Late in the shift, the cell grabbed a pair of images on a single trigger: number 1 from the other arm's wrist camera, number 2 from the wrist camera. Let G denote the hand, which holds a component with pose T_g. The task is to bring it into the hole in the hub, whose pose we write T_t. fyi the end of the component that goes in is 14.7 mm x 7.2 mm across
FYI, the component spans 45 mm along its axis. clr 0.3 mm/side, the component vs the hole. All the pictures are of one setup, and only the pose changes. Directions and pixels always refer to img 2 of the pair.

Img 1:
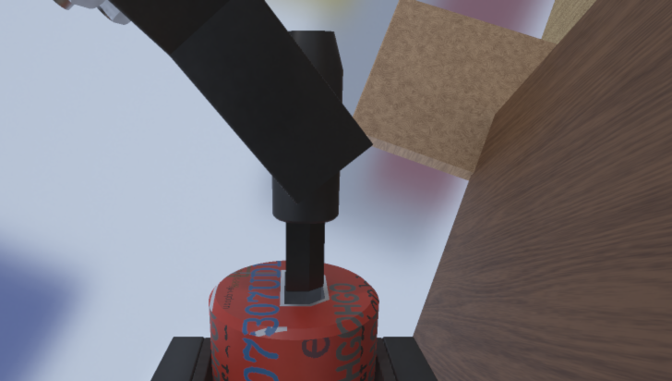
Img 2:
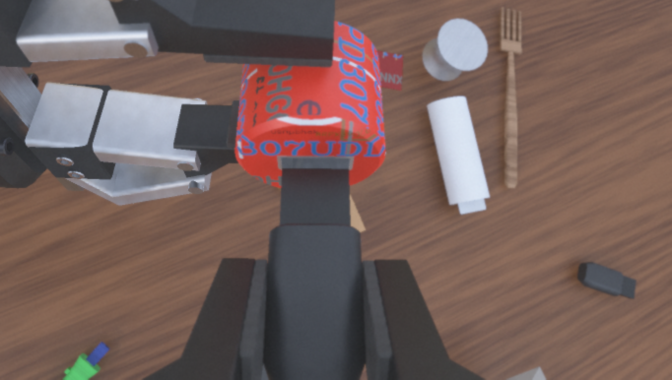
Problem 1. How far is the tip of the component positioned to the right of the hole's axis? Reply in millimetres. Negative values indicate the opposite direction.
0.0
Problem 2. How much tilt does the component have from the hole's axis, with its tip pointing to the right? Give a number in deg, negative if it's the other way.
0
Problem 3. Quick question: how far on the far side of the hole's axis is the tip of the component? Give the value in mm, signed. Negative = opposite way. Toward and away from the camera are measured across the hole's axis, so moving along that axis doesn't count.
0.0
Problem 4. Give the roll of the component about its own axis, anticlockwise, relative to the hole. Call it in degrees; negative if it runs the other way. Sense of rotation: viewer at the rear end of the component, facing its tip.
0
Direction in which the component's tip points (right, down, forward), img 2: [0.00, -0.86, 0.51]

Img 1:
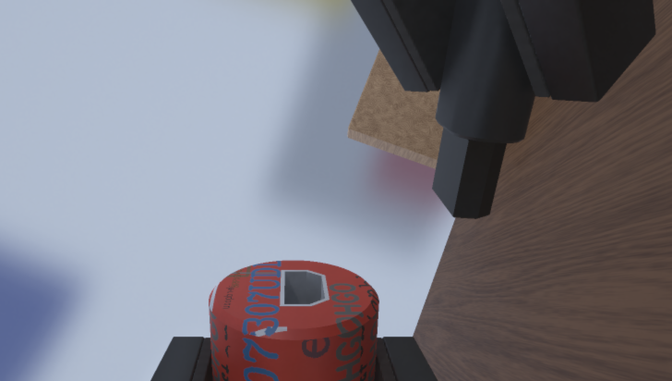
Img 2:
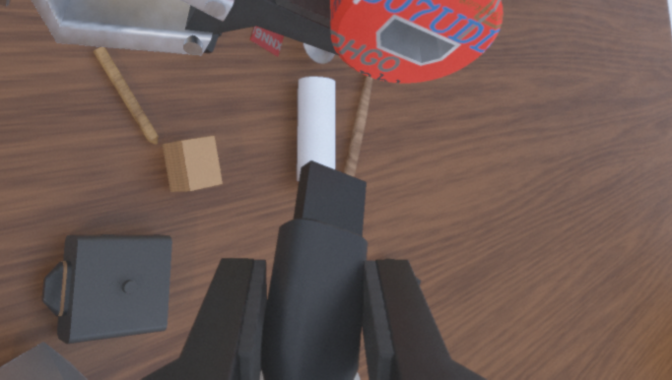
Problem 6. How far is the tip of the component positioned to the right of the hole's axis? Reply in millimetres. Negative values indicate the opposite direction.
-19.1
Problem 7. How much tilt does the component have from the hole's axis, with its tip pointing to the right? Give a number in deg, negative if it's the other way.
7
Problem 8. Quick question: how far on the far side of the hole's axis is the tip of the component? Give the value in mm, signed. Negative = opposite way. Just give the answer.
21.8
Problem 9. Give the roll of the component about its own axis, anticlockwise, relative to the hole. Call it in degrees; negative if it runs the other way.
-1
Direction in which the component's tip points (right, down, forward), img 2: [0.12, -0.86, 0.50]

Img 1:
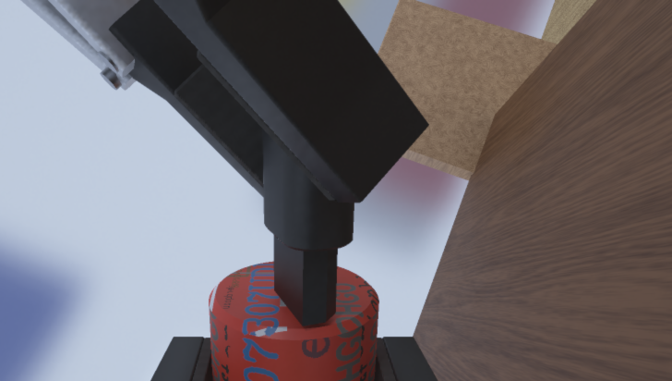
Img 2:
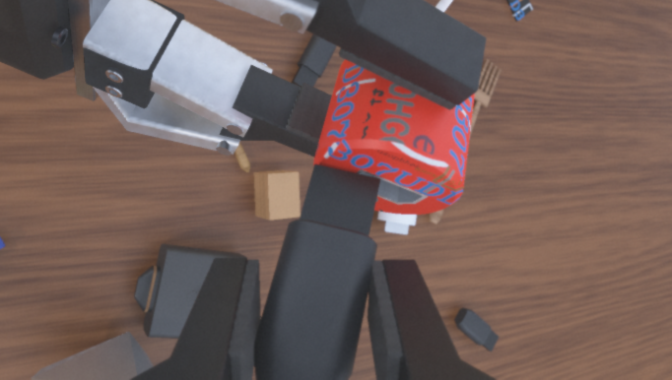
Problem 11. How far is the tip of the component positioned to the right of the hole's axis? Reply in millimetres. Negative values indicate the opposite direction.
-9.0
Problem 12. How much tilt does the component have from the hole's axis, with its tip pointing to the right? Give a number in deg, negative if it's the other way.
0
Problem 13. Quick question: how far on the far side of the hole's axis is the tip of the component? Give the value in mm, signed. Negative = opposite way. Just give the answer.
-3.3
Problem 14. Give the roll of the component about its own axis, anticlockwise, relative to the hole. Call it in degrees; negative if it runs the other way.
20
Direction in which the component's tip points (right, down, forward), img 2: [0.24, -0.85, 0.48]

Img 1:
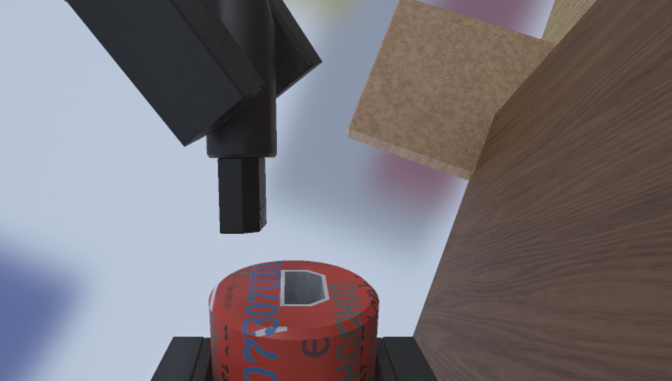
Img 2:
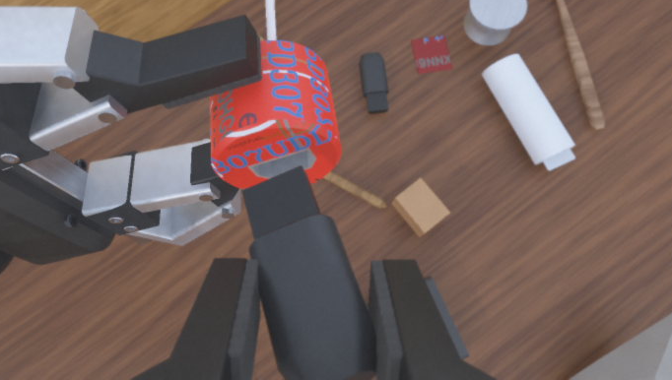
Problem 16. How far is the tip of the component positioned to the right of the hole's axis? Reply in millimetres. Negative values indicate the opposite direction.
-2.5
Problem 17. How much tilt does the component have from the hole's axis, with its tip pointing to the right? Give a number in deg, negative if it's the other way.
-10
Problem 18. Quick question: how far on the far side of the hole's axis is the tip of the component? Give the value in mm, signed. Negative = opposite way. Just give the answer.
-11.4
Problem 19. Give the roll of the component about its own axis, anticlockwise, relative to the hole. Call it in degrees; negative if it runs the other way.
-4
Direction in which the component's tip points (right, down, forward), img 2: [-0.29, -0.75, 0.59]

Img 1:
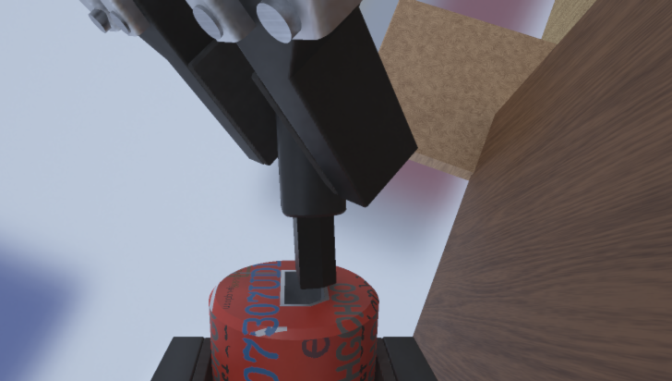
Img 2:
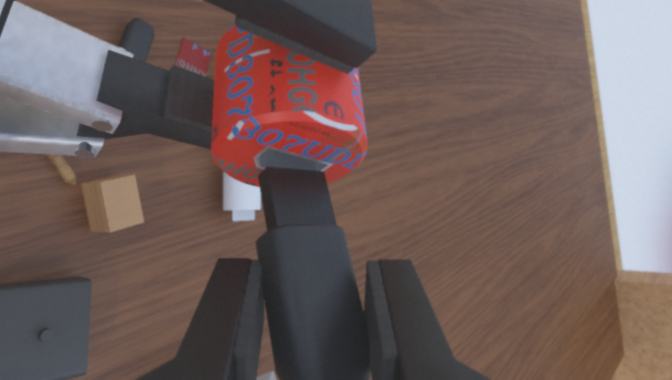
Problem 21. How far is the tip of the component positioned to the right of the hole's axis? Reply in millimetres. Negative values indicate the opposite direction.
-0.4
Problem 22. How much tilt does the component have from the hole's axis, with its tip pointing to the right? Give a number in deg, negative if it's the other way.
-8
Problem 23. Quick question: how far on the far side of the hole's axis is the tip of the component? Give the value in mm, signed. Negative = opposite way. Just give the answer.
2.6
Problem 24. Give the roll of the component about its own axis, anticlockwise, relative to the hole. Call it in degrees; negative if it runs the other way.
3
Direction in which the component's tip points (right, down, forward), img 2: [-0.20, -0.87, 0.46]
